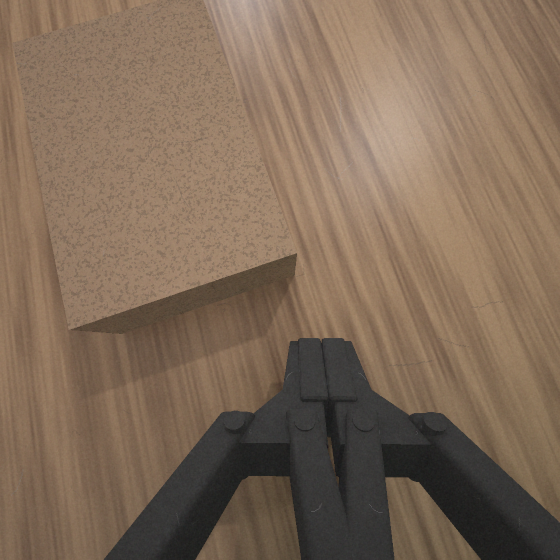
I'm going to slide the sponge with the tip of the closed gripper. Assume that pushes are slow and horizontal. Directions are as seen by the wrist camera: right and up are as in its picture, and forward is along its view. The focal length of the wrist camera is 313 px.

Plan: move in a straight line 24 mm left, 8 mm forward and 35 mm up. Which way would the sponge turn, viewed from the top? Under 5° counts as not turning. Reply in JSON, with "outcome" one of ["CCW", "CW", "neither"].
{"outcome": "neither"}

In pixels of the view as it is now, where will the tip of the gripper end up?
(243, 246)

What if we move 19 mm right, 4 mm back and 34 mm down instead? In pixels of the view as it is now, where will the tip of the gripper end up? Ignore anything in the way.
(387, 475)

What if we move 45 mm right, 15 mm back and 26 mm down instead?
(501, 472)

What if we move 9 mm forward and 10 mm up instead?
(316, 319)
